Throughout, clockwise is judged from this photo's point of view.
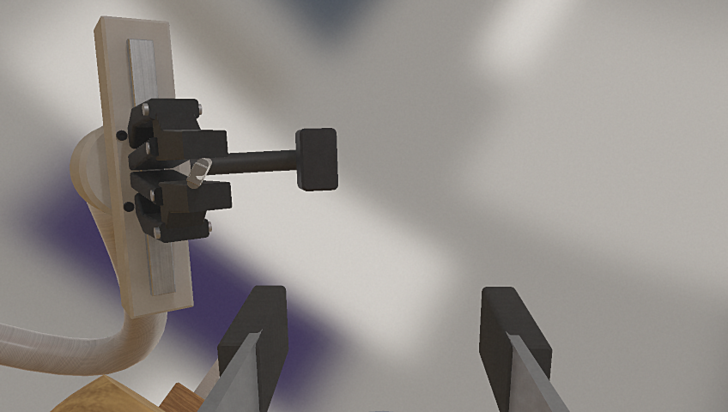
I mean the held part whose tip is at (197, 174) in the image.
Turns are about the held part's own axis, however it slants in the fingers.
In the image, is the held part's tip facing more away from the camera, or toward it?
Toward
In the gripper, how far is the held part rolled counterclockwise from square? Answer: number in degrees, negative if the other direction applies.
-29
